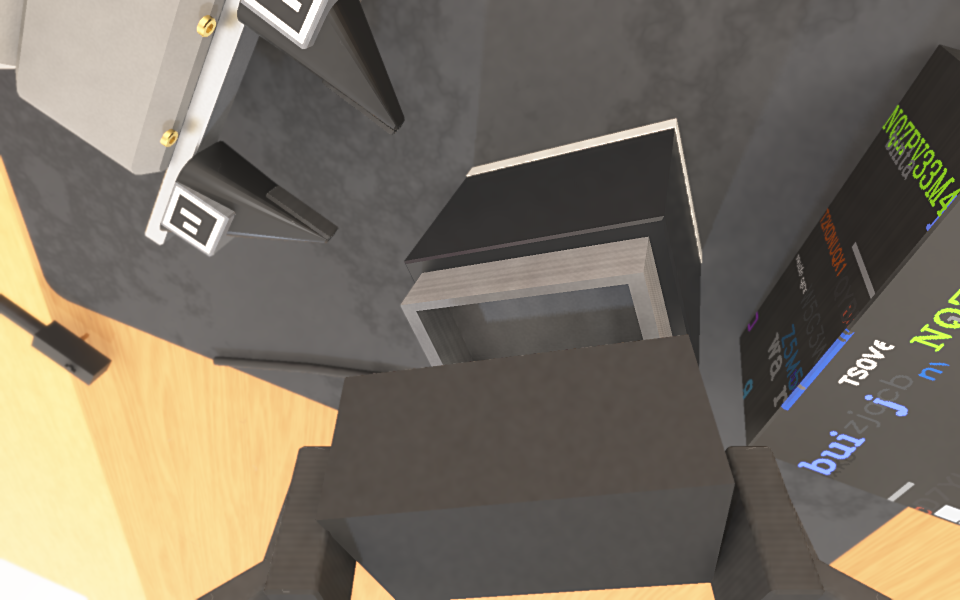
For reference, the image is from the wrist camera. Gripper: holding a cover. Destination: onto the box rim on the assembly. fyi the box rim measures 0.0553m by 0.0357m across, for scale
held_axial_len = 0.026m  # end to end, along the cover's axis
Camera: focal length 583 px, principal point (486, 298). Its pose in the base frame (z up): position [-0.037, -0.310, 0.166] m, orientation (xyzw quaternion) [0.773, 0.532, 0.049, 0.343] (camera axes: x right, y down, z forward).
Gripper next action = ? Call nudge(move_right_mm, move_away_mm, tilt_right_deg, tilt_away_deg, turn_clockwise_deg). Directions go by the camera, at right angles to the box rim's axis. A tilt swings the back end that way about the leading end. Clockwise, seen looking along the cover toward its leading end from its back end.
nudge(-2.4, 1.4, -18, -6, -11)
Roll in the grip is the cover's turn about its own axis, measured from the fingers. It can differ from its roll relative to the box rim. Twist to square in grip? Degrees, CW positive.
+11.5°
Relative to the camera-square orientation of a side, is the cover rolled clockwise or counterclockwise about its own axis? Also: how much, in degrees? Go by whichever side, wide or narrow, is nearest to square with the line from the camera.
Counterclockwise, 6.9 degrees
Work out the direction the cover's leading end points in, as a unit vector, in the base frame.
[-0.27, -0.19, -0.95]
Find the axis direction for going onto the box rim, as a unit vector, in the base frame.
[0.00, 0.00, -1.00]
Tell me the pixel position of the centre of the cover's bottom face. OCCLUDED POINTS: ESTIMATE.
(526, 417)
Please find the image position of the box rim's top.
(535, 354)
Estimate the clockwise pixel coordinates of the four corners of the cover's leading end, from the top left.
(345, 376), (688, 333), (679, 452), (410, 478)
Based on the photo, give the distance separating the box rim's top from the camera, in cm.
13.2 cm
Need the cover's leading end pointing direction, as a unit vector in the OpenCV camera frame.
[0.00, -0.72, 0.69]
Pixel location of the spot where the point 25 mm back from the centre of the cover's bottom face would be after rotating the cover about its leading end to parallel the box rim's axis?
(490, 529)
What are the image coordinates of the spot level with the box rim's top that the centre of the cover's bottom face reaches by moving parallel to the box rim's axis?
(547, 354)
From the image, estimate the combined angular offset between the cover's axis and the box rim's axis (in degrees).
19.0 degrees
